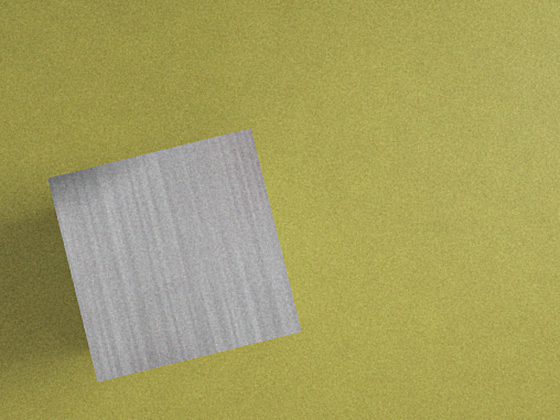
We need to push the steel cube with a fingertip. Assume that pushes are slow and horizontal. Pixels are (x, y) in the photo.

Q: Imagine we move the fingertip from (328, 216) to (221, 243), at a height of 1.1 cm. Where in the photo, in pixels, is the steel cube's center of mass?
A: (175, 254)

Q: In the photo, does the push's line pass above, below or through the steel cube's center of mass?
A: Through it

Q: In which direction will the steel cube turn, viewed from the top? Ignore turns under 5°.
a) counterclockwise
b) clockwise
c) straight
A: c
